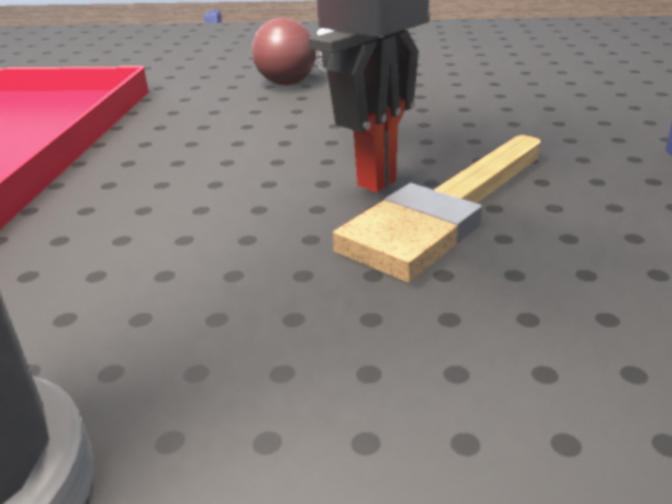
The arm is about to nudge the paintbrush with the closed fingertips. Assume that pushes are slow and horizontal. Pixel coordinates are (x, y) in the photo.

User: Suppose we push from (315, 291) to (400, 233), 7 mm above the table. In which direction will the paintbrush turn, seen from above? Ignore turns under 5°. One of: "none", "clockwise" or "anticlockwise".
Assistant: none
